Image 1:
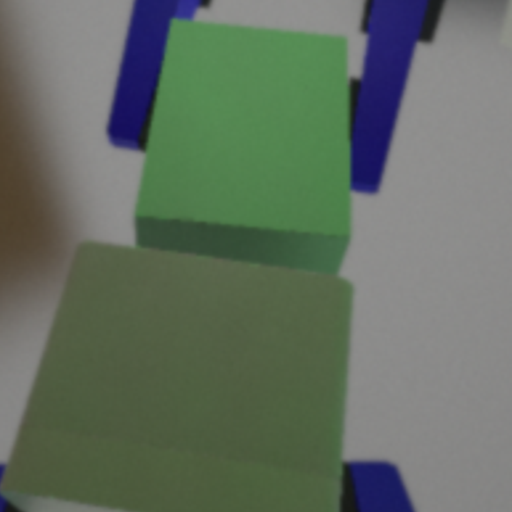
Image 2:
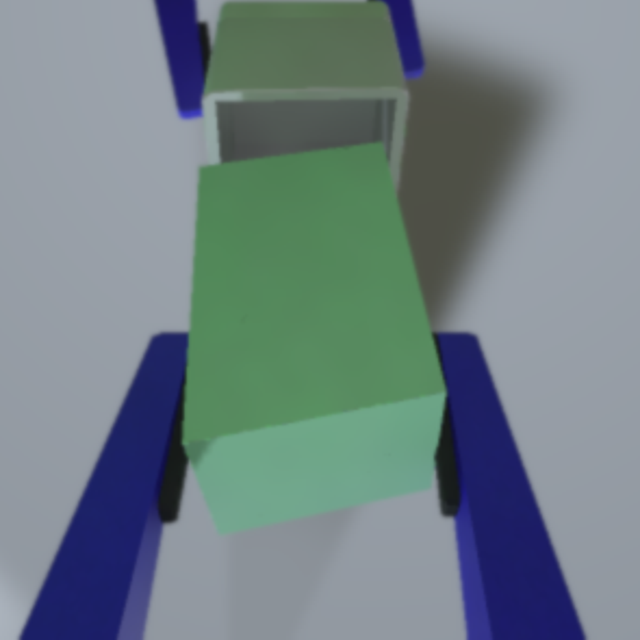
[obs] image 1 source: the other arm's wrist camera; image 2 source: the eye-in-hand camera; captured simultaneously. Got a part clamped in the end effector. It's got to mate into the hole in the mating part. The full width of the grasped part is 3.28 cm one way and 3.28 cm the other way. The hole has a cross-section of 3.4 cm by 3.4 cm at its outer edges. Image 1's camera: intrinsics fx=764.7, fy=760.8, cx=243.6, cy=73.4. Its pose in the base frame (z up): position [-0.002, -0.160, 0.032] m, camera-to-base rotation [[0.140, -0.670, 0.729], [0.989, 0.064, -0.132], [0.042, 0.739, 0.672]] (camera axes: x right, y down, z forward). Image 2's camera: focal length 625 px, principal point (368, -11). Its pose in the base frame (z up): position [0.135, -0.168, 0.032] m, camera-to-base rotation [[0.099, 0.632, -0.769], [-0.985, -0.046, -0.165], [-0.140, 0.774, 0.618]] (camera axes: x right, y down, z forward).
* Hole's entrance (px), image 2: (306, 164)
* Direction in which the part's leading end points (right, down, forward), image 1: [-0.07, 0.74, -0.66]
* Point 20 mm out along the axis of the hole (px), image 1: (237, 199)
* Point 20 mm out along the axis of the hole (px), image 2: (307, 250)
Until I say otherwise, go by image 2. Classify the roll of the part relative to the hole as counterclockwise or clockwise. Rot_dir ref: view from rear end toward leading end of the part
Counterclockwise
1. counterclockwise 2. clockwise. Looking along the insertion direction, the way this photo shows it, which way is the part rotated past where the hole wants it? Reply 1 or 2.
1
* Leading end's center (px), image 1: (235, 276)
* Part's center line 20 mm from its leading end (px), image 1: (244, 176)
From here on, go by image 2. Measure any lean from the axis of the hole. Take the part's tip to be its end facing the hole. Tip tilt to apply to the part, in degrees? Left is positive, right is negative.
-5°
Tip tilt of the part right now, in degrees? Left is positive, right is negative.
+5°
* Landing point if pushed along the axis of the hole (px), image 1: (227, 323)
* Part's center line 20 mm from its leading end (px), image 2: (308, 311)
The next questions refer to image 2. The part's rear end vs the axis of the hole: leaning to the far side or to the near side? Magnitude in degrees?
Far side, 3°
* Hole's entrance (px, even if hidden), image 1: (216, 311)
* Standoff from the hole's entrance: 8 mm
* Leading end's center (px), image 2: (298, 210)
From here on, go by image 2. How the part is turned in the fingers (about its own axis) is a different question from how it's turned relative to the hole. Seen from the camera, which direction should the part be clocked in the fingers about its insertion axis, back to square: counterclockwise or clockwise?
clockwise
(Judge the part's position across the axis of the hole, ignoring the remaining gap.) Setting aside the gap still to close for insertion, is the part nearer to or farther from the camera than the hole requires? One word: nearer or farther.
farther
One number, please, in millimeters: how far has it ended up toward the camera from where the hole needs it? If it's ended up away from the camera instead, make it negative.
-4 mm
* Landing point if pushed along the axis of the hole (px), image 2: (298, 179)
